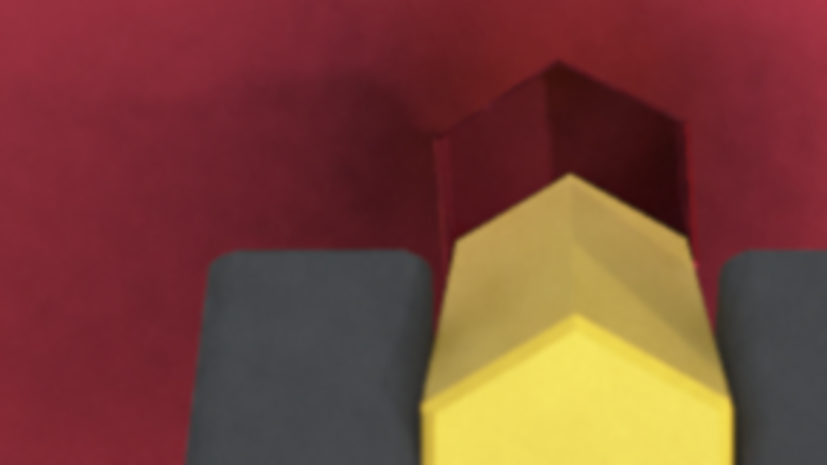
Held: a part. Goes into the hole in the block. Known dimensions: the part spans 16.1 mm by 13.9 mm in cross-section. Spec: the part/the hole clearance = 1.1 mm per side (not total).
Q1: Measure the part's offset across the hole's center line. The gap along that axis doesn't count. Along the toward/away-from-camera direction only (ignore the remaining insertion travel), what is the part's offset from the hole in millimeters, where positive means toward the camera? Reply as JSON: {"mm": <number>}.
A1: {"mm": -2.9}
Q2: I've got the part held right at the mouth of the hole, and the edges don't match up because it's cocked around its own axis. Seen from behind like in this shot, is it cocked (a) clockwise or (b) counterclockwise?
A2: a
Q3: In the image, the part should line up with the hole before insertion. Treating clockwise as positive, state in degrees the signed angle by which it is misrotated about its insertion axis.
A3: +3.0°
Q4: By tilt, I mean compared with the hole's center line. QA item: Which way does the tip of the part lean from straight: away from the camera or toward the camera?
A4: The tip leans 7.3° away from the camera.
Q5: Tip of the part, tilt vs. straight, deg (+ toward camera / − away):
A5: -7.3°
